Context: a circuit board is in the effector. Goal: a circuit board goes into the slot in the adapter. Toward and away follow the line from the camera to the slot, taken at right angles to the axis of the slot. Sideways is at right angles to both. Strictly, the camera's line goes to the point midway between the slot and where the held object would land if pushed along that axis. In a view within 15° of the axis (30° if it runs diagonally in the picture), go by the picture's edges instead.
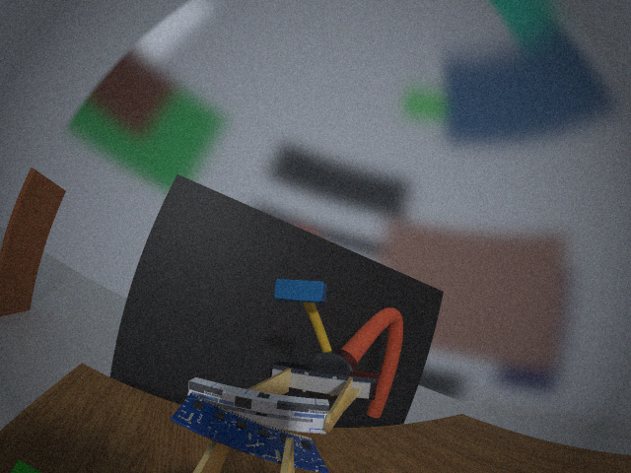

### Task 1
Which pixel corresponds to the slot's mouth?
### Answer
(251, 412)

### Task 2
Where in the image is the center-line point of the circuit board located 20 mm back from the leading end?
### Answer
(251, 433)

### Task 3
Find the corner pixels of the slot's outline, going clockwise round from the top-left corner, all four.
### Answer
(196, 397), (312, 418), (311, 422), (196, 401)

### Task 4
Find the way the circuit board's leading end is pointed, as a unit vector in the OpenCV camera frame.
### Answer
[-0.23, 0.29, 0.93]

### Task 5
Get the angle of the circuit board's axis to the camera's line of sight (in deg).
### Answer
25

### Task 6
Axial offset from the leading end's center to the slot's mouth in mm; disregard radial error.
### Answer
17.6 mm

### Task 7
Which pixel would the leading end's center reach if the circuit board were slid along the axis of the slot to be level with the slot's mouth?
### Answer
(256, 411)

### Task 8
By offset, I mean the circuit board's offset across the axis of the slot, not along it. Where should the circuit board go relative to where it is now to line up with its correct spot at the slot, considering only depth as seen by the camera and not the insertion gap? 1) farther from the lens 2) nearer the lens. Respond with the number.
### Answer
1

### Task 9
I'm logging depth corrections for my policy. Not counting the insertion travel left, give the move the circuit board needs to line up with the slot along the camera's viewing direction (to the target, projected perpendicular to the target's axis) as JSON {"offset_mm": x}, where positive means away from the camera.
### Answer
{"offset_mm": 2.6}

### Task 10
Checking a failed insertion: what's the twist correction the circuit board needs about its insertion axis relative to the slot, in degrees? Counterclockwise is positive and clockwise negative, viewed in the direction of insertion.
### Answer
17°

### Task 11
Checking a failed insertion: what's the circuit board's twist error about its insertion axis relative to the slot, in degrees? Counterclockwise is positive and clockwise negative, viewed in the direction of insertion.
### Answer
-17°

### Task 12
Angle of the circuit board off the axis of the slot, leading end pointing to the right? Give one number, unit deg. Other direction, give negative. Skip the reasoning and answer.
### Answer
-11

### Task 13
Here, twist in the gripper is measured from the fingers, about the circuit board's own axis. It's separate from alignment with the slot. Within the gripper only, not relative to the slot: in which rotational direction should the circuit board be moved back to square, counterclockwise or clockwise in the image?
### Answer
Counterclockwise
